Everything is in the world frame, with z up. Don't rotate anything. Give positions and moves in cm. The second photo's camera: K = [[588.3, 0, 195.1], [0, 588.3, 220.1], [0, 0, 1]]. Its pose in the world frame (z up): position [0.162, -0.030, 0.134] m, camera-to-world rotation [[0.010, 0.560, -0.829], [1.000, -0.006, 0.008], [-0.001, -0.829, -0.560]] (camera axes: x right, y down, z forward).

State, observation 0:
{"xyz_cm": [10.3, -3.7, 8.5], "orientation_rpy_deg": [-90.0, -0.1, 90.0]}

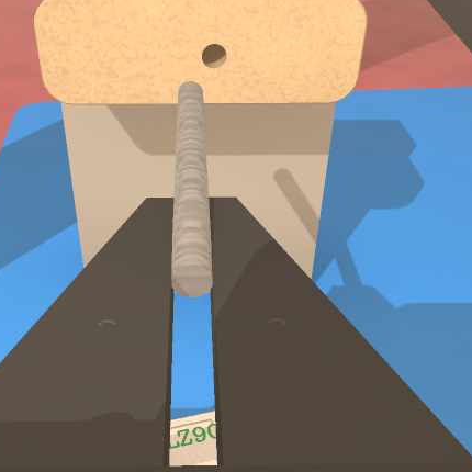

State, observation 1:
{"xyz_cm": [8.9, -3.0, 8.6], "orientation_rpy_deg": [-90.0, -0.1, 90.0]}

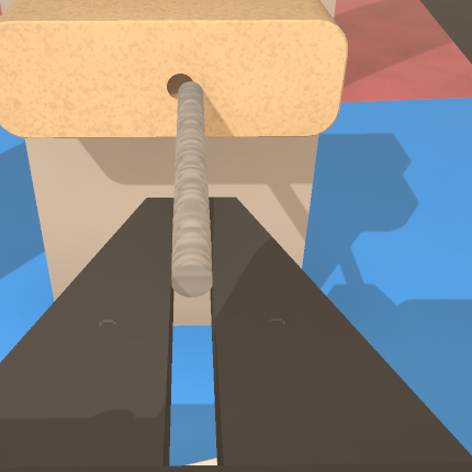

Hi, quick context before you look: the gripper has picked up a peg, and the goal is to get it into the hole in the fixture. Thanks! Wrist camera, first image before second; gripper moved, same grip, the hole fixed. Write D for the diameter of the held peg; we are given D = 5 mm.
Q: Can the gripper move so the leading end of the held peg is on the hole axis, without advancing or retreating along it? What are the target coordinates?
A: [8.9, -3.2, 8.7]
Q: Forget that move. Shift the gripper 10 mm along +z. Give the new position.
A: [8.9, -3.0, 9.6]
